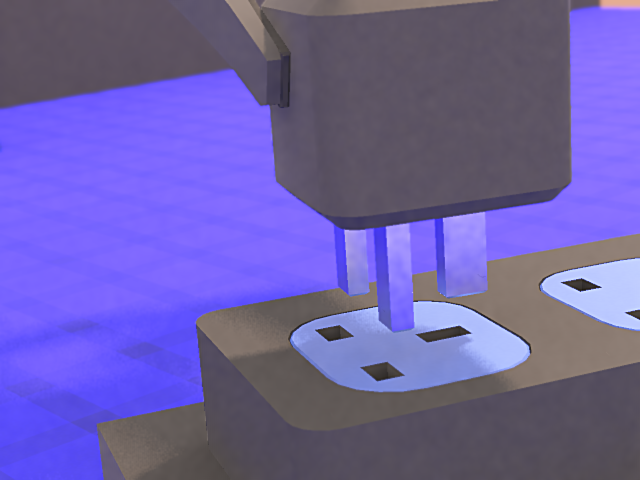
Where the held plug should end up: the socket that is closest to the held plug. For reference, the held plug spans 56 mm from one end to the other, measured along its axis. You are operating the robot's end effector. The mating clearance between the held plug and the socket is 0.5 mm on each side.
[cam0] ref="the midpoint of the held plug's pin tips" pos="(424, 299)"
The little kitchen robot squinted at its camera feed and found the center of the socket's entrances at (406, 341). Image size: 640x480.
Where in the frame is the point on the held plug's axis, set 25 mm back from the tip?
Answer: (417, 162)
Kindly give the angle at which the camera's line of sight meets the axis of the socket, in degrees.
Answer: 69.7
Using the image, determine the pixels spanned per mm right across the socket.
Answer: 5.6
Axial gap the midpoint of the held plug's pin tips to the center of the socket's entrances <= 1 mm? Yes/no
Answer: no
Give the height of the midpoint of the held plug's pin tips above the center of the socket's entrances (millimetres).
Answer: 7.2
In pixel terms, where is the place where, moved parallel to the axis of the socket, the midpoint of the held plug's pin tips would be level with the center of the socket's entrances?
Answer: (425, 337)
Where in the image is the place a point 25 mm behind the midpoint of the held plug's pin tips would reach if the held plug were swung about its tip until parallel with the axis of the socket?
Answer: (417, 162)
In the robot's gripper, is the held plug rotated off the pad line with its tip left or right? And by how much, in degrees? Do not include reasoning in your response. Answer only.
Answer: 0.0 deg
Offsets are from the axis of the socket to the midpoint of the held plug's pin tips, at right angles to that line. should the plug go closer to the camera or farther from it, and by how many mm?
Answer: closer to the camera, 1.6 mm
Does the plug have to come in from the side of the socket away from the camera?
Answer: Yes
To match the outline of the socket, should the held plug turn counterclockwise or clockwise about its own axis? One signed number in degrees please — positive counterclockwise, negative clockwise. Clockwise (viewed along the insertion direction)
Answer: 3.3
